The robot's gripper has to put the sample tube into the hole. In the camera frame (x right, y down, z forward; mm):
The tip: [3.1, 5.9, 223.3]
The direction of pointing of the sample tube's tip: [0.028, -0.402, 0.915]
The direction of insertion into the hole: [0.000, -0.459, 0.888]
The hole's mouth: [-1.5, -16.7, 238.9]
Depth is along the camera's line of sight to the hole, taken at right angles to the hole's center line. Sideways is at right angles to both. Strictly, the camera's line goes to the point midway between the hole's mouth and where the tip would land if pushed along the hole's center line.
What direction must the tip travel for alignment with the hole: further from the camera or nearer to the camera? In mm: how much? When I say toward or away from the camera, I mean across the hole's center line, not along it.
Nearer, 13 mm
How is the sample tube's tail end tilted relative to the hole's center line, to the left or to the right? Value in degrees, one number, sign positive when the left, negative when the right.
2
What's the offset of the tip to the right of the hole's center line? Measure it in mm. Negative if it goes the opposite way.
4
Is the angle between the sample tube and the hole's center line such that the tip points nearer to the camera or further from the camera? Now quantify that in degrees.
Further, 4°
